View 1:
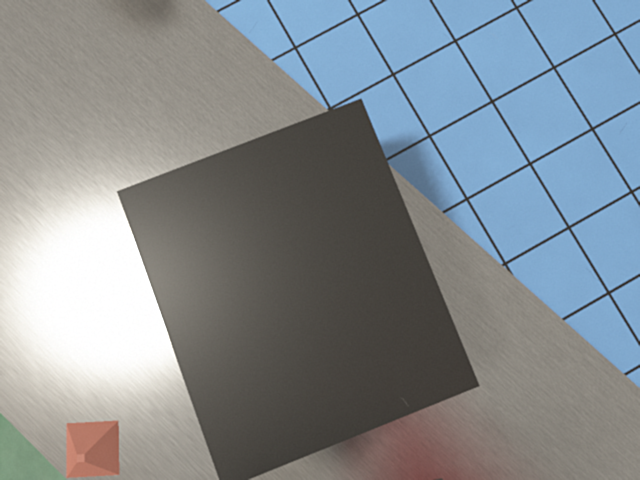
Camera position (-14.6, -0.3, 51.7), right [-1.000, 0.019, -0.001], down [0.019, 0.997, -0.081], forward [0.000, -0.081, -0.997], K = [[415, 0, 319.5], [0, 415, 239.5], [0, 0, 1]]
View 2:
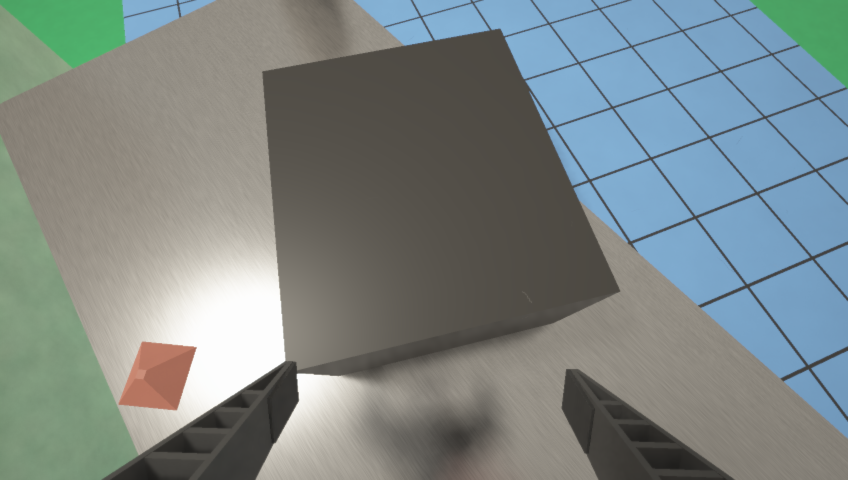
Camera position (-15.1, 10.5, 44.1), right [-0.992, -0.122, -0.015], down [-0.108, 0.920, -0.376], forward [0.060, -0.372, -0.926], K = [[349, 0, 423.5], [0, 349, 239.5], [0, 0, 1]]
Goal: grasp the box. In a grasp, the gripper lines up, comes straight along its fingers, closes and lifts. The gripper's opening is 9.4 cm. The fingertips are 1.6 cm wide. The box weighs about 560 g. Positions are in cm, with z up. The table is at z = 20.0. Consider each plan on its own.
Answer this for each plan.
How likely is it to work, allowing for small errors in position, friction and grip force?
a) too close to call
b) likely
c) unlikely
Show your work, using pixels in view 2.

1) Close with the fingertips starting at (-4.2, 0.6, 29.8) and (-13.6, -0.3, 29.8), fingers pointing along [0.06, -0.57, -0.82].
Open fingertips: (238, 142) and (424, 144)
Their height above the table: 9.8 cm
Way in: clear.
Between the pads: nothing. They close 0.4 cm short of it.
Answer: c

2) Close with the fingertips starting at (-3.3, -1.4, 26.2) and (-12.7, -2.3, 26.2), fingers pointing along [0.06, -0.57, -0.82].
Open fingertips: (263, 151) and (414, 153)
Their height above the table: 6.2 cm
Way in: a finger hits the box at (412, 167).
Answer: c
